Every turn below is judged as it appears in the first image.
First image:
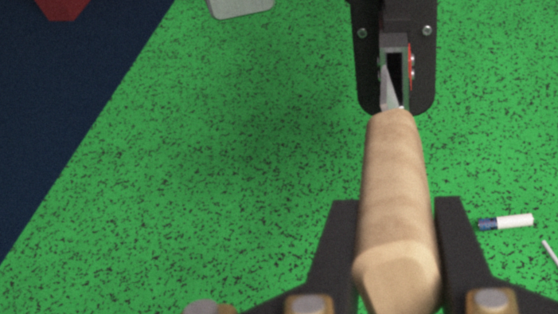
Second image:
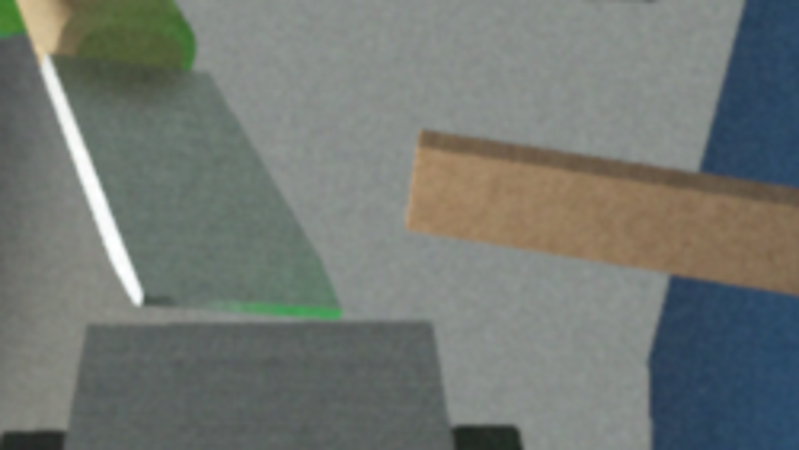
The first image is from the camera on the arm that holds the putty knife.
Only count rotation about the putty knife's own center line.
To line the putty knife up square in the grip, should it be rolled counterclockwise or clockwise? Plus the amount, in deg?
Clockwise, 15.8°
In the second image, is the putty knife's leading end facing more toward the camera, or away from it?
Toward
